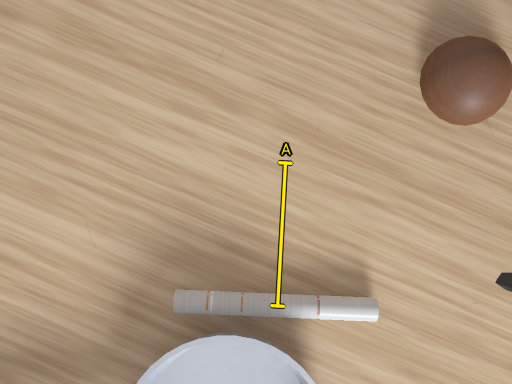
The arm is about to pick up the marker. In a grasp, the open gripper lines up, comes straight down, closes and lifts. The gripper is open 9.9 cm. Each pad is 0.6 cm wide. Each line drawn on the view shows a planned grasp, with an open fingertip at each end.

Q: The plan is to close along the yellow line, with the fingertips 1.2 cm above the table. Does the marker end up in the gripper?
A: No
